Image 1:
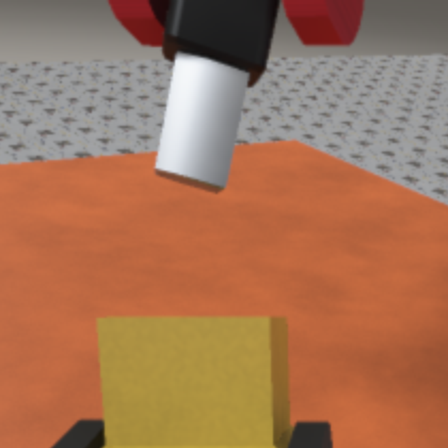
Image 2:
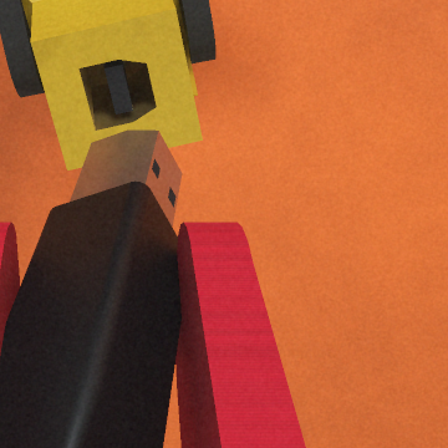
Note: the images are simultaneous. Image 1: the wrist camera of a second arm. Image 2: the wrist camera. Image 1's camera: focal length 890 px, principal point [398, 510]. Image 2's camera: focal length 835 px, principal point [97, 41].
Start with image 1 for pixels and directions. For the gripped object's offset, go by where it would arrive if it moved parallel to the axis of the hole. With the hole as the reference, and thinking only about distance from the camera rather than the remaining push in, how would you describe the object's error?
Further from the camera than the target

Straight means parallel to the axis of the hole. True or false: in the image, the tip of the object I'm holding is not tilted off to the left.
False
